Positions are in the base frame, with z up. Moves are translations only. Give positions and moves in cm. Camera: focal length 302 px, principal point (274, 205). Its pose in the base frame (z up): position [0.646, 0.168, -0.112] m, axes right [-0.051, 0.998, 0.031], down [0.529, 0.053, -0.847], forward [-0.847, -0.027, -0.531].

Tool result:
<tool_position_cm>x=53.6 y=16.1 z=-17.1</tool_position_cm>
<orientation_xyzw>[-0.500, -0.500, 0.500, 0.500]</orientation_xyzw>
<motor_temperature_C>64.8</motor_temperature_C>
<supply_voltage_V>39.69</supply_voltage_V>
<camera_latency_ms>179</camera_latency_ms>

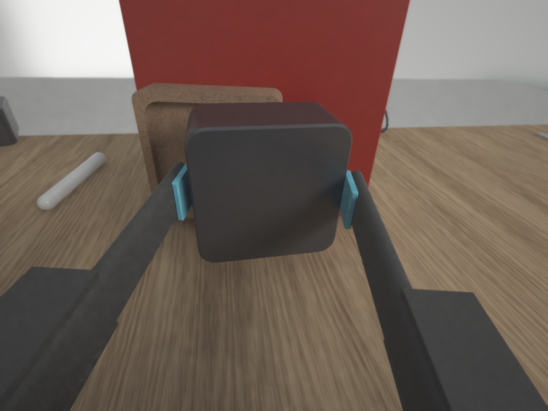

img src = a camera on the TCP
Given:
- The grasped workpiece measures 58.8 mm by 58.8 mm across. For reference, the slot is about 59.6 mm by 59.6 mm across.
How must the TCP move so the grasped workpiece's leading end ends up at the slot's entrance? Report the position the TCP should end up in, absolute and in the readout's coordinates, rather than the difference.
x=52.5 y=13.6 z=-17.6
